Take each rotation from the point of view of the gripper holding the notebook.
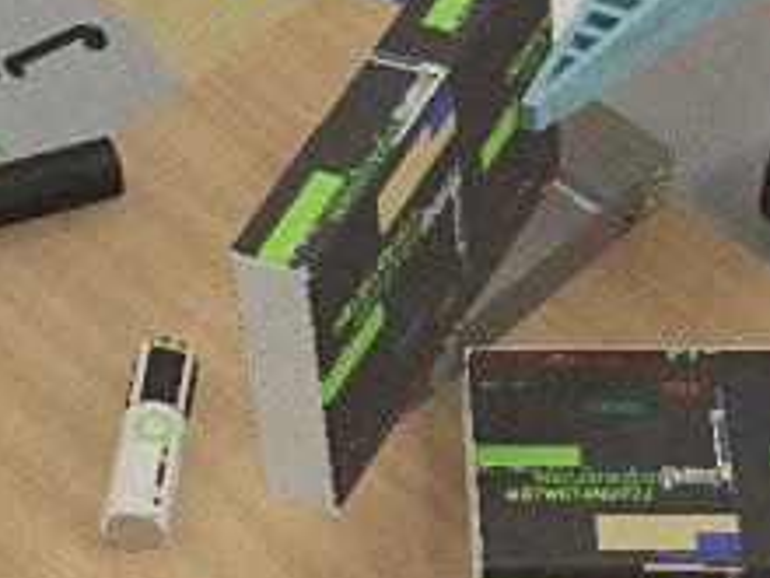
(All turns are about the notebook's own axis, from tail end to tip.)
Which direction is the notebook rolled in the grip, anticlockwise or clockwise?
Clockwise
